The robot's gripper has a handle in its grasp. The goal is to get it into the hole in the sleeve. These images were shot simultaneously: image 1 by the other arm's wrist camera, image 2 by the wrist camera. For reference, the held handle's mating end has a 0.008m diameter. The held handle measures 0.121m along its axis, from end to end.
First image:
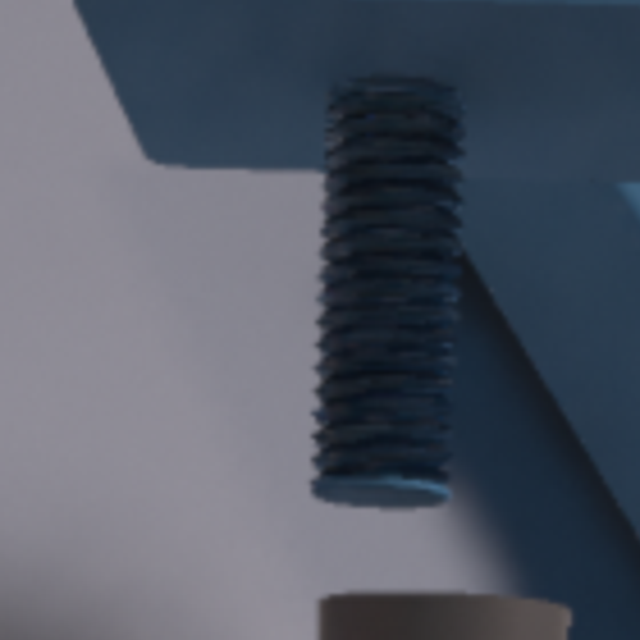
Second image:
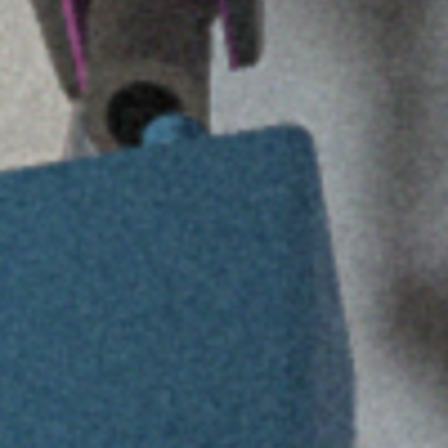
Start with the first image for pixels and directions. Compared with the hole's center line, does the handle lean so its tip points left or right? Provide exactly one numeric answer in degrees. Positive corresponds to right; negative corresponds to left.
0

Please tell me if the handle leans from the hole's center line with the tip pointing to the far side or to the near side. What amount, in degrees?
0°
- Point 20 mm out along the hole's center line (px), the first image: (458, 243)
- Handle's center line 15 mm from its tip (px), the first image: (391, 228)
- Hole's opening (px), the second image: (146, 119)
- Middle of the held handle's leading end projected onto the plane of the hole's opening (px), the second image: (180, 112)
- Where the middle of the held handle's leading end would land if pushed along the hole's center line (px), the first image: (375, 602)
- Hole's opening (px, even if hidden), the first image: (443, 605)
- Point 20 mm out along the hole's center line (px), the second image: (141, 243)
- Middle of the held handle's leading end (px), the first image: (380, 499)
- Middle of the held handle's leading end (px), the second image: (179, 146)

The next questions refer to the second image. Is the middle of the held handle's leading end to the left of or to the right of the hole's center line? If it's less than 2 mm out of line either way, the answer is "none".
Right
